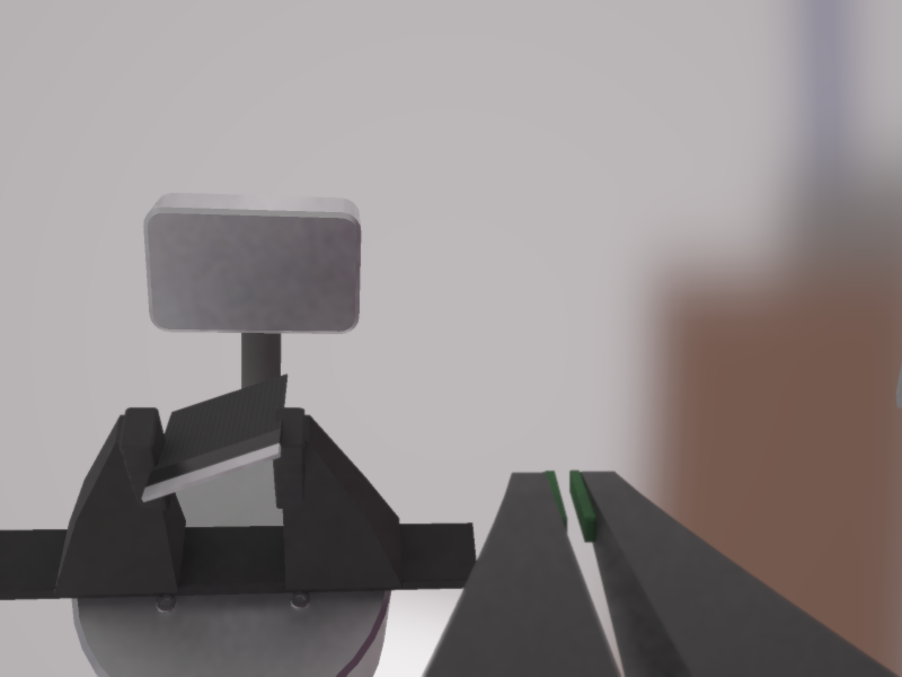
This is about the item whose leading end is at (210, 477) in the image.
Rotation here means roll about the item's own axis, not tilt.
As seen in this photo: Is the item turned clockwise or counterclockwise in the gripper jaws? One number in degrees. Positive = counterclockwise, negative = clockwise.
21
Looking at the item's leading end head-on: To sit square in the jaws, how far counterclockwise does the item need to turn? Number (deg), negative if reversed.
-21
